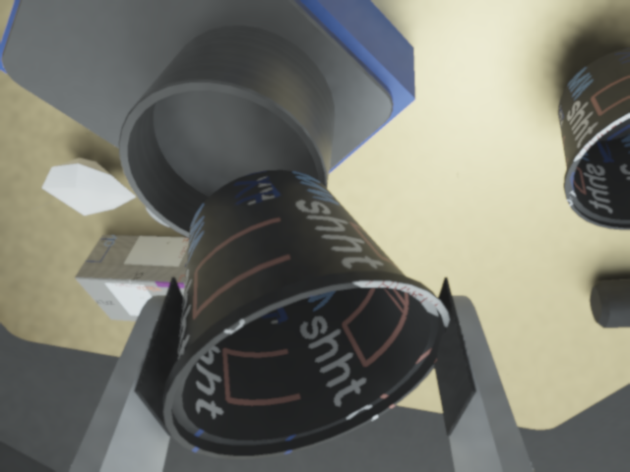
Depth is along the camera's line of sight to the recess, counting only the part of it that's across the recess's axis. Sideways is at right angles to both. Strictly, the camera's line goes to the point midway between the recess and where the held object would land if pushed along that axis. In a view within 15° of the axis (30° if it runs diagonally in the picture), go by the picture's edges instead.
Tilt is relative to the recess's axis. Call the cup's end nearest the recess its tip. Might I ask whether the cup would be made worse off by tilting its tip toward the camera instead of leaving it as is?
No

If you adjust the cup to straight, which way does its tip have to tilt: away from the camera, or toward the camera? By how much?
Toward the camera, 10 degrees

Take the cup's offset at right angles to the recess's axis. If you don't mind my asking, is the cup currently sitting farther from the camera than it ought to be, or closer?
farther

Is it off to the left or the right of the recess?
right

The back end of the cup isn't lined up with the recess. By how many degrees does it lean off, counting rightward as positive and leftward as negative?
+20°

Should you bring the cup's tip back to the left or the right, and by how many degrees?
The right, 20°

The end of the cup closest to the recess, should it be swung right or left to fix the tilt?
It should be swung right.
